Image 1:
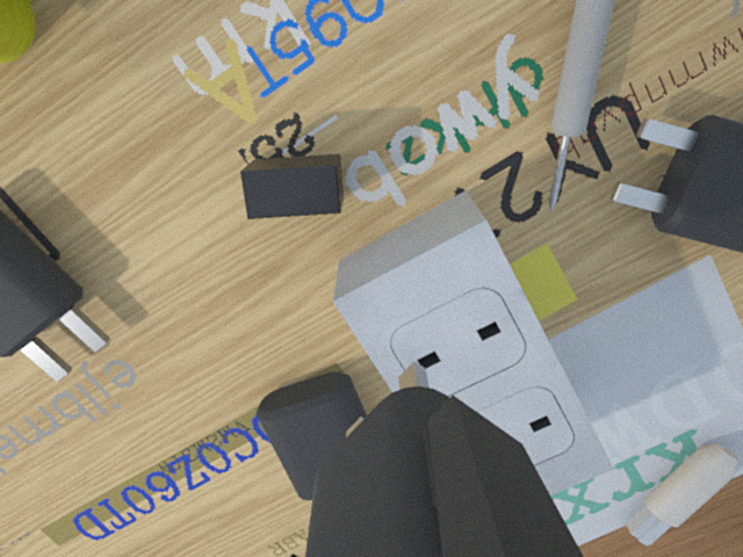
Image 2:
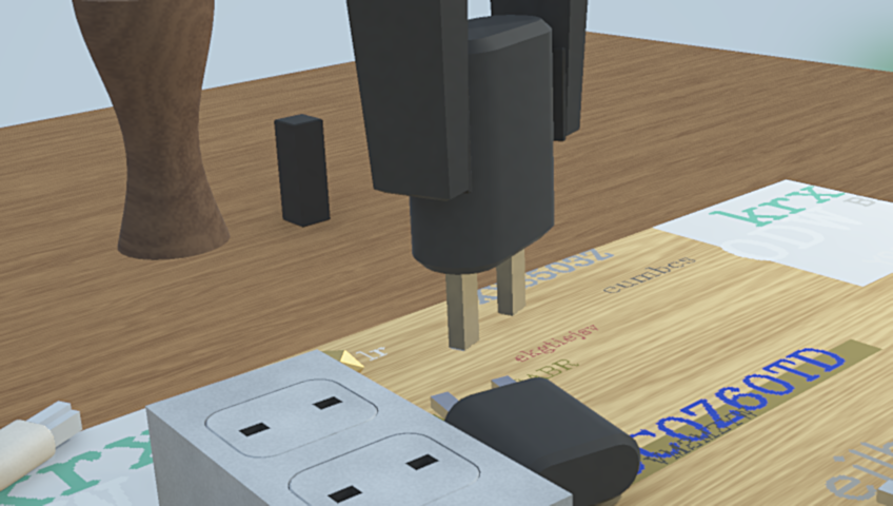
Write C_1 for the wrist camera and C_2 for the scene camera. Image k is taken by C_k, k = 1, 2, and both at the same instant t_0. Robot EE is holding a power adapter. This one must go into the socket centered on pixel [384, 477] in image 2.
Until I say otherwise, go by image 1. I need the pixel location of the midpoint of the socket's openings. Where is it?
x=458, y=346
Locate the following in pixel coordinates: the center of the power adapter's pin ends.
x=385, y=400
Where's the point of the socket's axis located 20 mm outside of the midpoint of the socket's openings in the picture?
x=468, y=378
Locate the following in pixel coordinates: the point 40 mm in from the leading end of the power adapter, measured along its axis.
x=389, y=519
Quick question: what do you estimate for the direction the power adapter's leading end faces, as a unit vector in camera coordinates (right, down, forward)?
[0.00, -0.39, 0.92]
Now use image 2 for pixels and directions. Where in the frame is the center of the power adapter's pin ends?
x=488, y=327
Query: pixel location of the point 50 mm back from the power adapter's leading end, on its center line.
x=481, y=105
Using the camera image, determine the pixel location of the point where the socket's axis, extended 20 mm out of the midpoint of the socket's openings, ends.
x=379, y=400
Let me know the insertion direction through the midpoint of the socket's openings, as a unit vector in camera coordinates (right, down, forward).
[0.04, 0.94, 0.34]
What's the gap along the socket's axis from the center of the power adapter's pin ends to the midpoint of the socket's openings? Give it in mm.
37.3 mm
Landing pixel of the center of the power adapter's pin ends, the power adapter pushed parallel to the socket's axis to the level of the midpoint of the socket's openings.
x=493, y=475
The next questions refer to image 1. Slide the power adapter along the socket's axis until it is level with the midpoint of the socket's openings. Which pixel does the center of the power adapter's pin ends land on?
x=382, y=334
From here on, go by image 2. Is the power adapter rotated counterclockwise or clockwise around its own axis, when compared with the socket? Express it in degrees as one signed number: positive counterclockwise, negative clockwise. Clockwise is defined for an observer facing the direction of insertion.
22
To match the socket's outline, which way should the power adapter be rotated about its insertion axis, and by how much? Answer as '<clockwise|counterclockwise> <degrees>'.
clockwise 22
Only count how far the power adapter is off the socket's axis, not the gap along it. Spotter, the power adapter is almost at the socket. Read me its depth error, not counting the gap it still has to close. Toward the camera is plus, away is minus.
+1.7 mm
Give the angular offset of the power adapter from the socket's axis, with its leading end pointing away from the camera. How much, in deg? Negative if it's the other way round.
-1
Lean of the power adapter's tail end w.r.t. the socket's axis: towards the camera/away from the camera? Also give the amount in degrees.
away, 1°
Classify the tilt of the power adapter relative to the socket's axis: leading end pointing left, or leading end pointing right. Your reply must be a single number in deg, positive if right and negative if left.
0
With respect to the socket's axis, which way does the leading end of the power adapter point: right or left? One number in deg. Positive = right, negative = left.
0
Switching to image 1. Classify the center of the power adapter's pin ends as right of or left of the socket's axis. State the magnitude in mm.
left, 23.8 mm
